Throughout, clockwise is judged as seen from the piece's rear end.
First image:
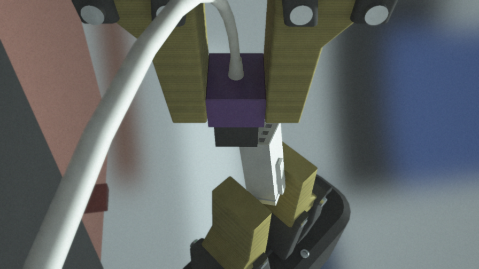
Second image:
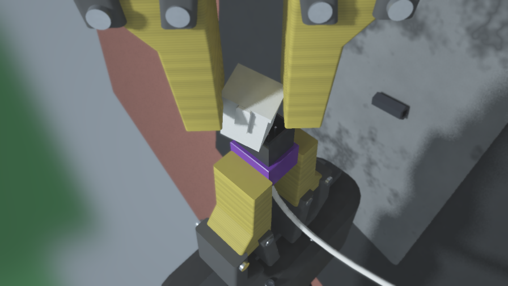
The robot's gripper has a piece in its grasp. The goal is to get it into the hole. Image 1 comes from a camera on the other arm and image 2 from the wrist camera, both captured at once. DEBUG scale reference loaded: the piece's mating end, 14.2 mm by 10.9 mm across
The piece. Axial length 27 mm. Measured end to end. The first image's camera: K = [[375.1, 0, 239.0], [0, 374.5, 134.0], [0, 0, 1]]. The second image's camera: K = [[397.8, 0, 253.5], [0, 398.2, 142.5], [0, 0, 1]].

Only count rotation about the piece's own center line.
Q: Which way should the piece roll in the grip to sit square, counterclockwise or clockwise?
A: counterclockwise
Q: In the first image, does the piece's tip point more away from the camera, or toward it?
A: toward
